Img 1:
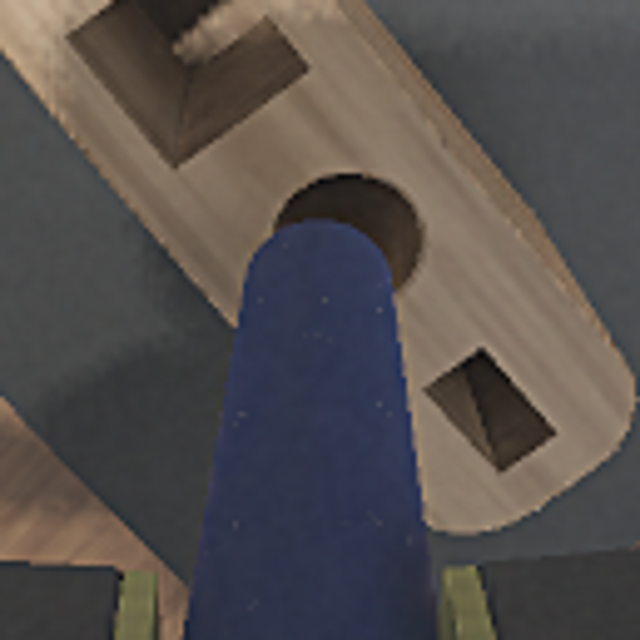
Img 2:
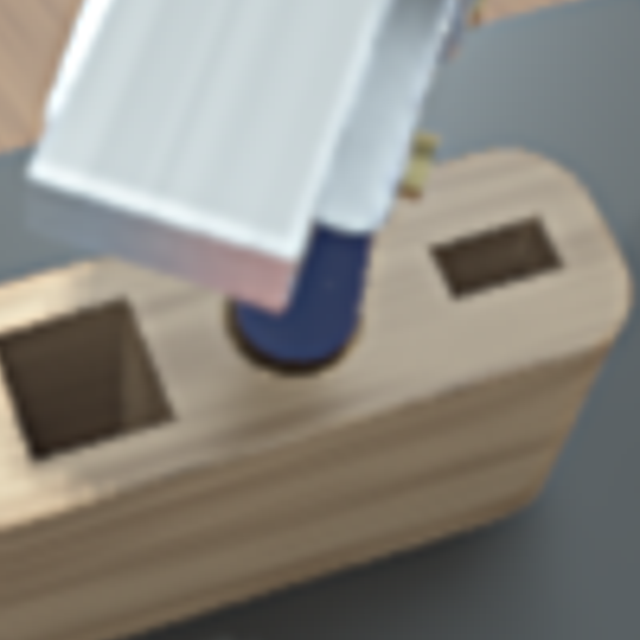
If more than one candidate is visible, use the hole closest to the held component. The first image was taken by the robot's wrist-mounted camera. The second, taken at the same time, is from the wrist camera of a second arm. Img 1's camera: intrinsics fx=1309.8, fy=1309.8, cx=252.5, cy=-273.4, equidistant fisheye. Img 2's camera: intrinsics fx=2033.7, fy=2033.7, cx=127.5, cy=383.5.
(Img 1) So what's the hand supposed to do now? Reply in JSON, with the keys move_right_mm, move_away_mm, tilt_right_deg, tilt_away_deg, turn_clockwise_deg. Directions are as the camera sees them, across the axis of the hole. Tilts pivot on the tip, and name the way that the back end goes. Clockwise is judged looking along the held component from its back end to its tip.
{"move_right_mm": 3.2, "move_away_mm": -0.3, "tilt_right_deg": 3, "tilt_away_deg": 3, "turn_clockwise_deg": 0}
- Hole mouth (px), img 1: [346, 246]
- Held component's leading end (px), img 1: [318, 288]
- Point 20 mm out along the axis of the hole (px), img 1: [363, 332]
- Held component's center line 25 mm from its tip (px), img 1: [316, 408]
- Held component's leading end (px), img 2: [299, 303]
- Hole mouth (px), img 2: [292, 316]
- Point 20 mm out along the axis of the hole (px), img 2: [311, 218]
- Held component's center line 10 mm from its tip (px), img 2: [304, 257]
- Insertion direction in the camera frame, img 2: [-0.03, 0.47, 0.88]
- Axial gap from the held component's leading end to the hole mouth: 8.4 mm
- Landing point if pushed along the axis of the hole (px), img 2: [291, 342]
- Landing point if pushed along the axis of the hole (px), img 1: [314, 254]
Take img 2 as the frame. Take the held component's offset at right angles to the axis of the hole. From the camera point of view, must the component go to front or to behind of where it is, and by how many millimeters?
To behind, 3.2 mm
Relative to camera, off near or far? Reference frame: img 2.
Near
